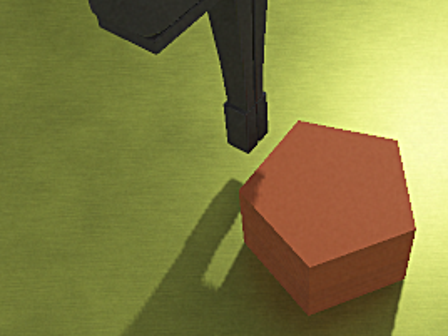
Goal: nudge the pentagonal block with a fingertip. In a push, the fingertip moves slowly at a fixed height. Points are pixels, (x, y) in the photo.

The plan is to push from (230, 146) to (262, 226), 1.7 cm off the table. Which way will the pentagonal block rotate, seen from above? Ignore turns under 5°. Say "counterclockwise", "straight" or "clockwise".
counterclockwise

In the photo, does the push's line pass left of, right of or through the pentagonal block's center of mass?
Left of it

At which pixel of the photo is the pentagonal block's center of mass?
(330, 212)

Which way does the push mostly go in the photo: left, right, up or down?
down
